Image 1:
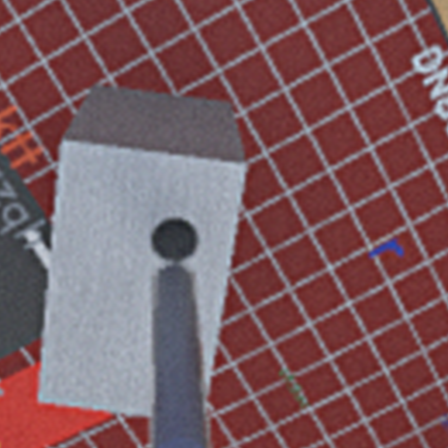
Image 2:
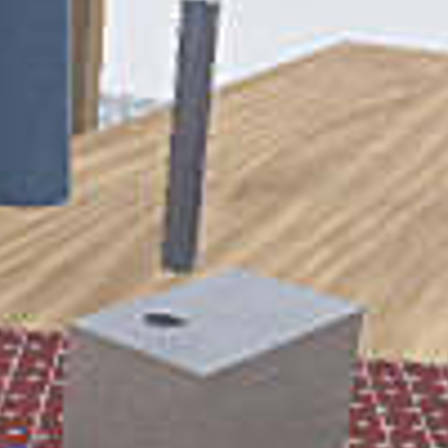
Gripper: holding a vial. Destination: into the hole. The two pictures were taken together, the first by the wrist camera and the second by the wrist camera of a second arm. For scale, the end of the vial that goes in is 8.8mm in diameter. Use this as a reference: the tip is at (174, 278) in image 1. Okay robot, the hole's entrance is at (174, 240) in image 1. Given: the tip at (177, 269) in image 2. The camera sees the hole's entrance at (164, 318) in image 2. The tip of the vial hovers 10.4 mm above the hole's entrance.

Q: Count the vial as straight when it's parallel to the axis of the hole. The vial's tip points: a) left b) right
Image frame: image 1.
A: a
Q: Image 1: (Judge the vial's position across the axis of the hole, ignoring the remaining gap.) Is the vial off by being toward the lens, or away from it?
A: Away from the lens, 3.8 mm.
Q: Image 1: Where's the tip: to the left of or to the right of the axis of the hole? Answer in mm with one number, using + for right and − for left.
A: 0.1
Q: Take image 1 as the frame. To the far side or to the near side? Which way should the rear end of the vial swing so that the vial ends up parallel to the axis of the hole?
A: Near side
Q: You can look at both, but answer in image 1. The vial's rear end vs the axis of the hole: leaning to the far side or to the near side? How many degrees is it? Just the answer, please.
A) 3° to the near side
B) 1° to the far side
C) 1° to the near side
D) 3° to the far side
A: D
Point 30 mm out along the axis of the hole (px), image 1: (172, 301)
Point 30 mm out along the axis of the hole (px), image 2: (175, 185)
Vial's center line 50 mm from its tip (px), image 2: (198, 36)
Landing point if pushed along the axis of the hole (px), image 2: (173, 314)
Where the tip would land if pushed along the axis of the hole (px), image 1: (174, 258)
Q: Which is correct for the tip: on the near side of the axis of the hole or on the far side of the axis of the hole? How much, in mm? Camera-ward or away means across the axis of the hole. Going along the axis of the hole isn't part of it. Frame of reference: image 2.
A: Far side, 3.3 mm
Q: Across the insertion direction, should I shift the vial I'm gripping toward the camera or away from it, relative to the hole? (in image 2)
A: I should shift it toward the camera.
